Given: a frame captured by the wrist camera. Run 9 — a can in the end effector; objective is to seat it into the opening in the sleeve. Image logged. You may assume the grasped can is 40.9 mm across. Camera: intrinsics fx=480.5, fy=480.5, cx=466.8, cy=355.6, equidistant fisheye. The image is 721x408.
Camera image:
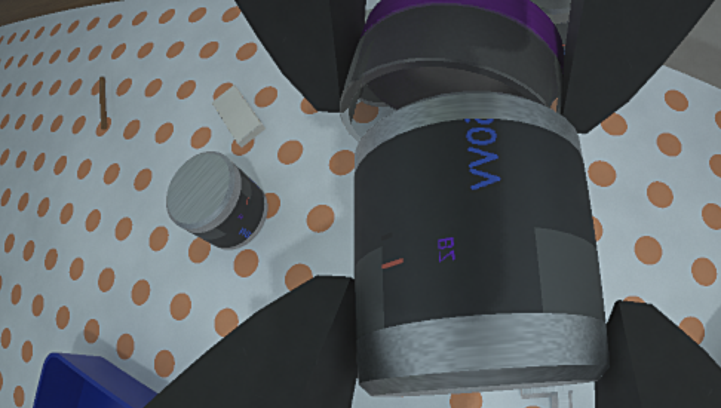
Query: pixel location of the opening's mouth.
(447, 129)
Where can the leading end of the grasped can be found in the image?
(467, 150)
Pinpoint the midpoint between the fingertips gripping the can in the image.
(482, 317)
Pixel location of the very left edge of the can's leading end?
(366, 153)
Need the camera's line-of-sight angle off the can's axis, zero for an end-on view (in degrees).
60 degrees
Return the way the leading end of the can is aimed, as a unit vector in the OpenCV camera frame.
[-0.07, -0.99, 0.10]
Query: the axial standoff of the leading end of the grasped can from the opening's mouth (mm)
10.7 mm
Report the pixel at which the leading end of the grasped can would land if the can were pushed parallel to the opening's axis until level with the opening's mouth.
(474, 104)
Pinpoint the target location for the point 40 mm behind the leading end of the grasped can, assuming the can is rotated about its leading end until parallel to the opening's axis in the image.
(435, 367)
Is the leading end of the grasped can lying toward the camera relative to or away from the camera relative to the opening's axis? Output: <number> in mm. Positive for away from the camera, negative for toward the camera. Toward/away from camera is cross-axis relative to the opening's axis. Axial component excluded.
-11.2
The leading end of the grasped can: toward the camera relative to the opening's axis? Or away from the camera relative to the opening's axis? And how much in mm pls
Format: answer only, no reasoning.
toward, 11.2 mm
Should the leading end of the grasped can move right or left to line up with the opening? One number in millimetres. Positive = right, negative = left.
-4.5
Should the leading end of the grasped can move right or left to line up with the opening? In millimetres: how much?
left, 4.5 mm
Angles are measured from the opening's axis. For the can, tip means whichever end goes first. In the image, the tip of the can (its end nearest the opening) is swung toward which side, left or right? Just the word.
left
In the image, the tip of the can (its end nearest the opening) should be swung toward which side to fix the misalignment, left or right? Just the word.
right
